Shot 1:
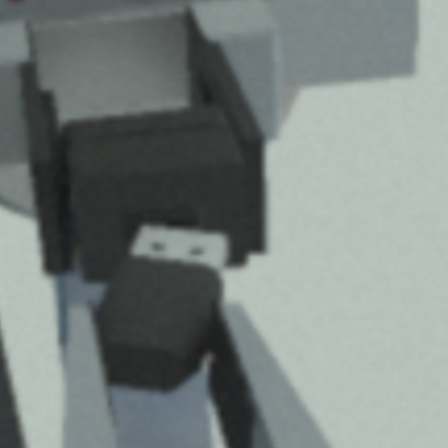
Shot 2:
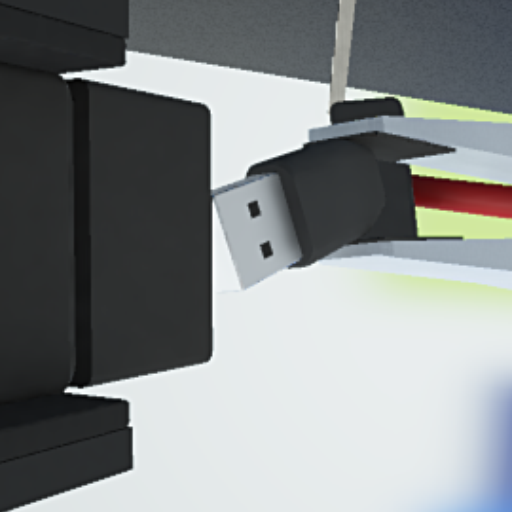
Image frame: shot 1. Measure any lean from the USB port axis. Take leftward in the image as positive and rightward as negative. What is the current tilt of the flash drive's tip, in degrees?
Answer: -17°
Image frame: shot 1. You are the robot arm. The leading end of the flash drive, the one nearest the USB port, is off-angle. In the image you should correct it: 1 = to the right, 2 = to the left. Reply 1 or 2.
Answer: 2
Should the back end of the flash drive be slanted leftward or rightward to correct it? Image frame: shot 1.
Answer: It should be slanted rightward.
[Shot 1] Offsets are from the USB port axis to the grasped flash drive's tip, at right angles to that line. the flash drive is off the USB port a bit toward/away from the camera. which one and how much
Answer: toward, 2.7 mm
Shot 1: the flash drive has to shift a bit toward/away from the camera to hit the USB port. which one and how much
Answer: away, 2.7 mm
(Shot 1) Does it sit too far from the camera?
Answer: No.
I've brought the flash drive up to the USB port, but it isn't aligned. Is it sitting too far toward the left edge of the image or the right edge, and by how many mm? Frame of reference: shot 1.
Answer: The right edge, 2.0 mm
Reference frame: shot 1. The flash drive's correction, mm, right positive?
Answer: -2.0 mm
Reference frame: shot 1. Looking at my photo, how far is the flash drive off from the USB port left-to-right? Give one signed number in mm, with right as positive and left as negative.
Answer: +2.0 mm
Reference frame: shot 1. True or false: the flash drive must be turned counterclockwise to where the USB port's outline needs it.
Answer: True
